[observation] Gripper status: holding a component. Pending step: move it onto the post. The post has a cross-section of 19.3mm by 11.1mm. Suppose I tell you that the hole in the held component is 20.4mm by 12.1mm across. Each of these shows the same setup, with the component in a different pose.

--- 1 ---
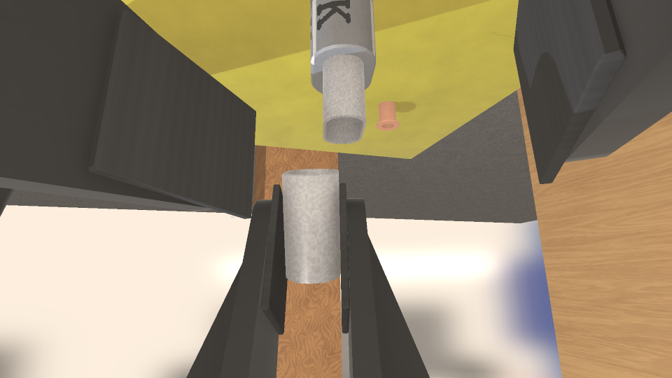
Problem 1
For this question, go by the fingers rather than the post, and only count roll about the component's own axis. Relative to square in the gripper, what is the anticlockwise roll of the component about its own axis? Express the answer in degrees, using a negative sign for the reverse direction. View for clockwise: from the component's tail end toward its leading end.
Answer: 0
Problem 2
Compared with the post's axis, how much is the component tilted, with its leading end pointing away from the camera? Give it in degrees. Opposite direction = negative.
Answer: -21
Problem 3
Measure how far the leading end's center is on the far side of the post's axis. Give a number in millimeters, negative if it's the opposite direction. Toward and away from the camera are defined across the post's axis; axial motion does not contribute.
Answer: +4.2
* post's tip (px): (343,130)
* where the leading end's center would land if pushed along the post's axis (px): (311,137)
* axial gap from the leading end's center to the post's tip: 10.2 mm

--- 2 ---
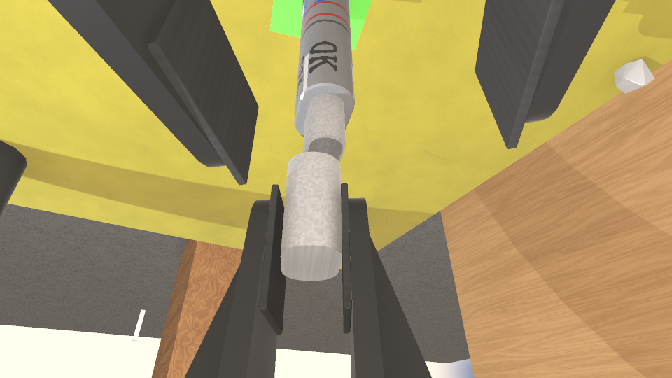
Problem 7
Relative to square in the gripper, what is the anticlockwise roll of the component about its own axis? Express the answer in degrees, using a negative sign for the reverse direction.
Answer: -7
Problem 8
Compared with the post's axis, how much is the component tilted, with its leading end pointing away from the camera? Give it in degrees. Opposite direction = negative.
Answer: 0
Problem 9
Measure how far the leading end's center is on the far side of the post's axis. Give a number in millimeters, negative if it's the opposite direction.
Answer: +1.9
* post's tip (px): (323,156)
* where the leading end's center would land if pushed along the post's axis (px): (314,160)
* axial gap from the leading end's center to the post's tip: 6.1 mm

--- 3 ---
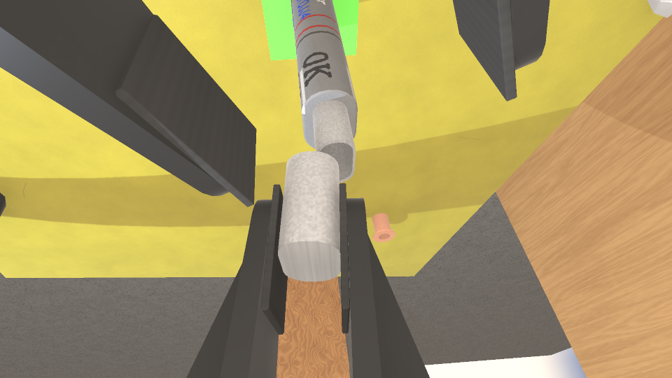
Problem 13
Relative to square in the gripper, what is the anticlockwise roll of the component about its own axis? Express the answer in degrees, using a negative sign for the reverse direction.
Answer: 0
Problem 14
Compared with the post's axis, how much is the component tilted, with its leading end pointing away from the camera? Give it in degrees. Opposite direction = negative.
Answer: 0
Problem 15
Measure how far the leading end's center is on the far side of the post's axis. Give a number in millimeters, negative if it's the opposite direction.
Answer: +1.9
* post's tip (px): (336,163)
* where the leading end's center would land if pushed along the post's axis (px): (313,170)
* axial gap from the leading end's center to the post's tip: 2.7 mm

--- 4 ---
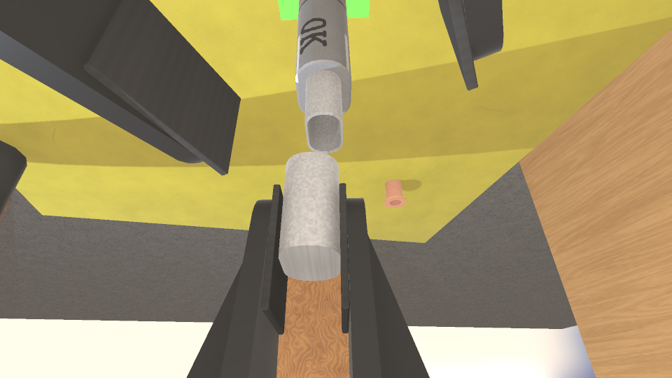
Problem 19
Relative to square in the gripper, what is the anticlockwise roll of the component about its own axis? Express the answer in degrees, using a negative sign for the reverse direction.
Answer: 0
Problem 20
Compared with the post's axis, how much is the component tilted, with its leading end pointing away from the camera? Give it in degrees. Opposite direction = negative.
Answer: +3
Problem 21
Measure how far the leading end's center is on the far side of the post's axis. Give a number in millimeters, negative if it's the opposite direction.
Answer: +4.5
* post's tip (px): (324,134)
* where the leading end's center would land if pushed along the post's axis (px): (313,143)
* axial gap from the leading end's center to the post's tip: 12.3 mm

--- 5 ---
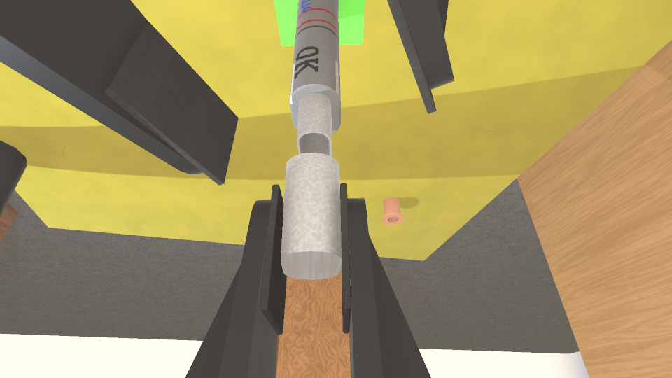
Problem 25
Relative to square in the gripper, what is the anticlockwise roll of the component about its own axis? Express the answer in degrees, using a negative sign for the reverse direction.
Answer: -4
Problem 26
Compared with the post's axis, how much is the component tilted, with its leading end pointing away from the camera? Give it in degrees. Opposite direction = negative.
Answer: -4
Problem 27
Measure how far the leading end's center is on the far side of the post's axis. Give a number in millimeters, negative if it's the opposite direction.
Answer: -6.6
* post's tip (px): (314,150)
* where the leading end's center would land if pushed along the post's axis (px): (313,137)
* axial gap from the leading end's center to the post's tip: 15.0 mm
